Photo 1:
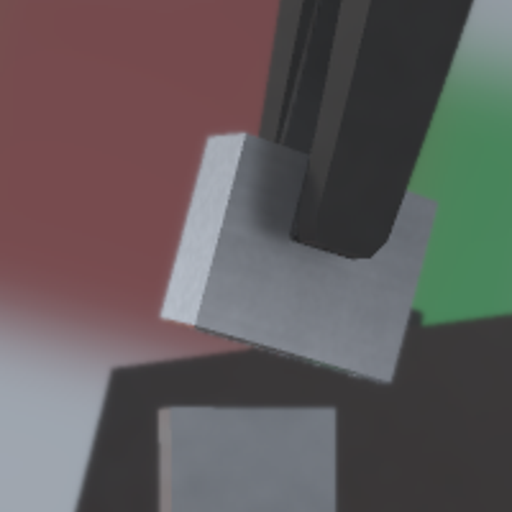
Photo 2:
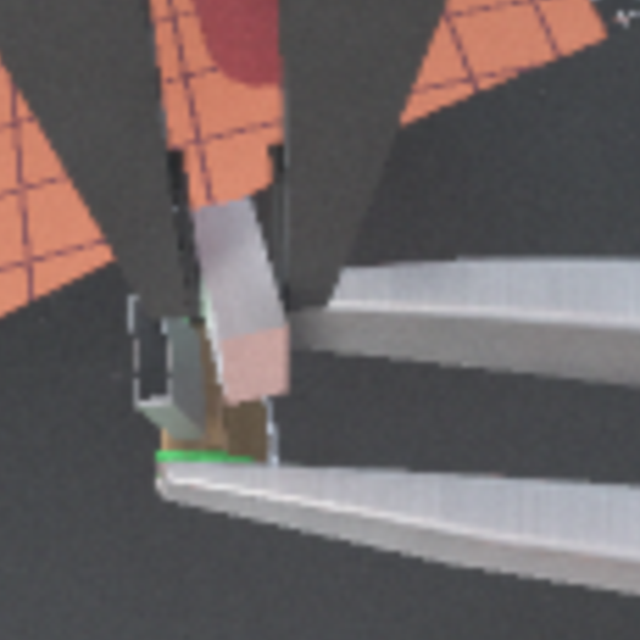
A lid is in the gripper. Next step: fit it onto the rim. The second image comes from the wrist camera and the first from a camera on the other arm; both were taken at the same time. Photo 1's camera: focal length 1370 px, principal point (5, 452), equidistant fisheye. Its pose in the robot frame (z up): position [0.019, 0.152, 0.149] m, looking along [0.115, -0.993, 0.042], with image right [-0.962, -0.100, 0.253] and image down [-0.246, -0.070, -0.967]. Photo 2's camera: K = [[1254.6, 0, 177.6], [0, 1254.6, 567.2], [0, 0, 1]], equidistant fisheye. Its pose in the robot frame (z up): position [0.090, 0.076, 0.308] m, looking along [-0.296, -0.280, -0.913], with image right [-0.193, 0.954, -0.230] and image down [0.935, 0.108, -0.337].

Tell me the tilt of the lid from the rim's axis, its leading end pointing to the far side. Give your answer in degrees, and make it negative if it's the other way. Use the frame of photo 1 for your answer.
+3.8

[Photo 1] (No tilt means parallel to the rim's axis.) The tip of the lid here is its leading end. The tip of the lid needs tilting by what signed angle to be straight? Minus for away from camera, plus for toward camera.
+3.8°

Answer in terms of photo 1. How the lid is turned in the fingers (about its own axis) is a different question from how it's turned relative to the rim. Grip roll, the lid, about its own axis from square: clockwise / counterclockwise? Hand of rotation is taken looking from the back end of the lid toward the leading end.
Counterclockwise

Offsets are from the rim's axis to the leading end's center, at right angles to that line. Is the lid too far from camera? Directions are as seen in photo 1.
No

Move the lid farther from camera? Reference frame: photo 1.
Yes

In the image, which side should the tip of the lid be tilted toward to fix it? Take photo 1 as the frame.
Right

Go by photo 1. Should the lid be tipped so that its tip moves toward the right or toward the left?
Its tip should move toward the right.

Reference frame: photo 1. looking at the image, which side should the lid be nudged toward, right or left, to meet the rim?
left

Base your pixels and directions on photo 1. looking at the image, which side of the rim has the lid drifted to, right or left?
right

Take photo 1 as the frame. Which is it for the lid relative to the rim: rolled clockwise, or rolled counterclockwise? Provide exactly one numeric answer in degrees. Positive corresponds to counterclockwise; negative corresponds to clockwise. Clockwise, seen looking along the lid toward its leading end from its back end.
+9.1
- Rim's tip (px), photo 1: (246, 408)
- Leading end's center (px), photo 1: (275, 352)
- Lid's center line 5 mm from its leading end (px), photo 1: (290, 297)
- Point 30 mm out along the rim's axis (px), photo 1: (239, 103)
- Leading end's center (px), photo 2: (240, 336)
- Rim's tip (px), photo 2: (151, 348)
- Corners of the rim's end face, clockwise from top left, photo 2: (129, 294), (164, 289), (173, 403), (137, 407)
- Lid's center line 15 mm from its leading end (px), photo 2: (236, 273)
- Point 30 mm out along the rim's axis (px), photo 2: (90, 283)
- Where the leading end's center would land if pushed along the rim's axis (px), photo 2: (245, 344)
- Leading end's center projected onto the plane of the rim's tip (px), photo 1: (276, 403)

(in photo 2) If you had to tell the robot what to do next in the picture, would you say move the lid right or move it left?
I'd say move it left.

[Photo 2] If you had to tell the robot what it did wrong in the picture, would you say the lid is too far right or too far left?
I'd say it's too far right.
